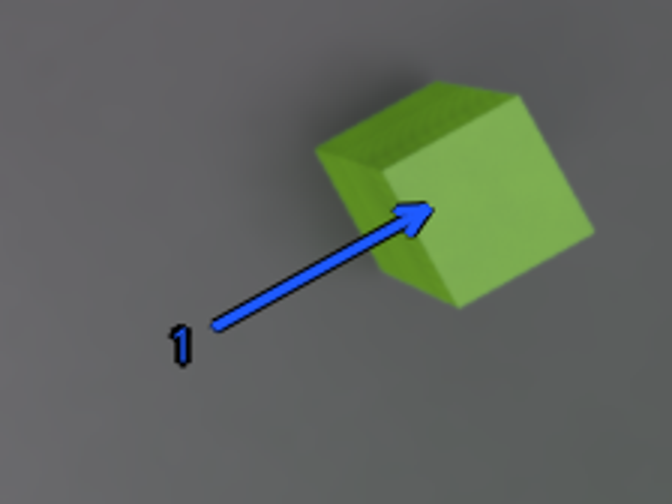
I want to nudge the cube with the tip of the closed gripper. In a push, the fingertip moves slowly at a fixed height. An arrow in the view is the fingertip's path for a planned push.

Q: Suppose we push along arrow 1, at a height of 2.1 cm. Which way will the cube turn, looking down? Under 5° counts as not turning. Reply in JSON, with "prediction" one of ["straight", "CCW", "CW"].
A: {"prediction": "straight"}

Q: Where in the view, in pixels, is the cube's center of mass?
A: (446, 188)

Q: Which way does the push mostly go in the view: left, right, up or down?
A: right

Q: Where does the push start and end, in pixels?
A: From (216, 326) to (425, 209)
